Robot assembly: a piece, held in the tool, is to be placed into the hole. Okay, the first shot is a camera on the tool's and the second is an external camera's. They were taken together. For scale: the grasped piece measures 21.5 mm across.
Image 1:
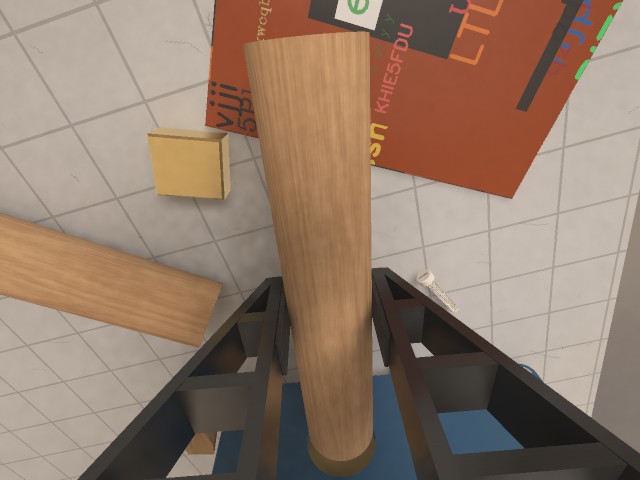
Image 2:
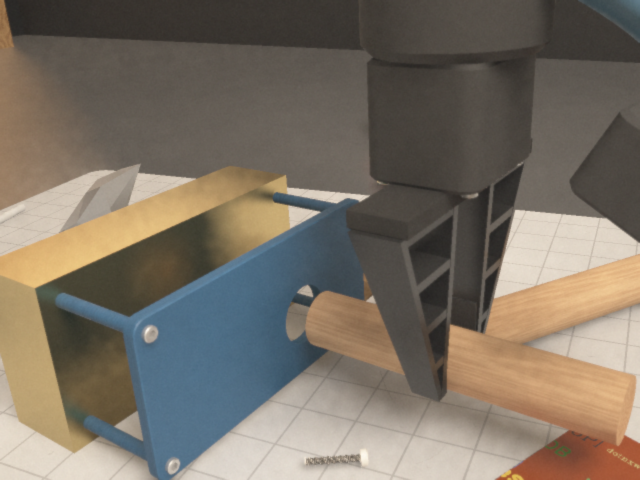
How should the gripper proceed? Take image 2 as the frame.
It's lined up and straight, so push it straight in.
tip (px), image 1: x=340, y=426
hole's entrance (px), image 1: x=340, y=438
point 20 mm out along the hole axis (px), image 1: x=337, y=403
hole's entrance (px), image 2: x=304, y=314
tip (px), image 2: x=322, y=318
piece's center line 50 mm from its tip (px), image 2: x=439, y=353
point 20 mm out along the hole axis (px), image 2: x=347, y=327
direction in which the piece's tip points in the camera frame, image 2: [-0.81, -0.18, 0.55]
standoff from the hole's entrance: 0.009 m
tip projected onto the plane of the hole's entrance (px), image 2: x=304, y=312
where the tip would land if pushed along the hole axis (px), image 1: x=341, y=441
